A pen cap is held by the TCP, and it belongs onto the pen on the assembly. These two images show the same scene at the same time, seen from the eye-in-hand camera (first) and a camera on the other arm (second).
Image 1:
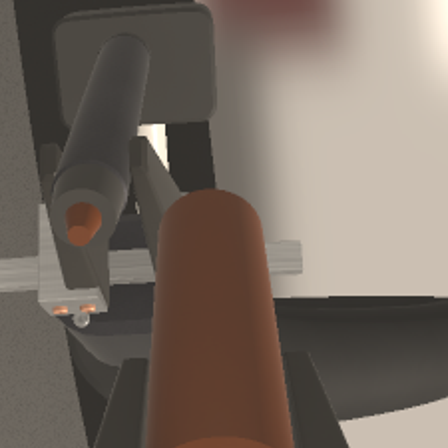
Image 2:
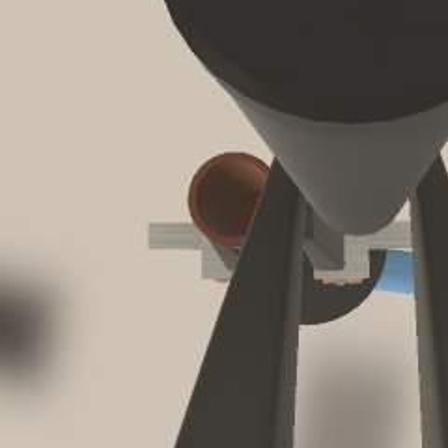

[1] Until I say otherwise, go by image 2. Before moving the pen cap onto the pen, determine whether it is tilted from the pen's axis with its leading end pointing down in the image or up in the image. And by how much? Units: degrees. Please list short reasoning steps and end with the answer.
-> Leading end at [233, 198]
20 mm back along its center line: [249, 207]
If it were straight, that would be at [249, 207]
The difference has a component of 0.0 px up in the image
At about 4.62 px/mm, that's 0.0 / 4.62 = 0.0 mm
Its back end leans asin(0.0 / 20) = 0° that way
Answer: 0°
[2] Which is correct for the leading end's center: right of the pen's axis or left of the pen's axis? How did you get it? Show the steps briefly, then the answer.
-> Leading end at [233, 198], pen at [358, 198]
Gap along the axis ≈ 2.7 mm
Pushed straight on, it lands at [231, 197]
Its miss has a component of 127.2 px left
Scale that way ≈ 5.44 px/mm
Offset = 127.2 / 5.44 = 23.4 mm
Answer: left
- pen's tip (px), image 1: [79, 235]
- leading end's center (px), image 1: [210, 234]
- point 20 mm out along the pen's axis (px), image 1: [64, 301]
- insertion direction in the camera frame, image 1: [-0.04, -0.65, 0.76]
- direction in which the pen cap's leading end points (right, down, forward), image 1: [-0.04, -0.65, 0.76]
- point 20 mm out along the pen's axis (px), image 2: [358, 207]
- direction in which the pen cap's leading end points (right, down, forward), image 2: [0.00, -0.16, -0.99]
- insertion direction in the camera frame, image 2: [0.00, -0.16, -0.99]
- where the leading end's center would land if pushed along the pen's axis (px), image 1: [210, 226]
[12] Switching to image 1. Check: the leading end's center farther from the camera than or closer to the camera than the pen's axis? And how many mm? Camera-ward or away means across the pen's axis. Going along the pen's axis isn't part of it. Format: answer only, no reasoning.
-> closer, 4.4 mm
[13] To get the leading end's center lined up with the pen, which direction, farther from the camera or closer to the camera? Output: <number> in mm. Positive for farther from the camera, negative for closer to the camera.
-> +4.4
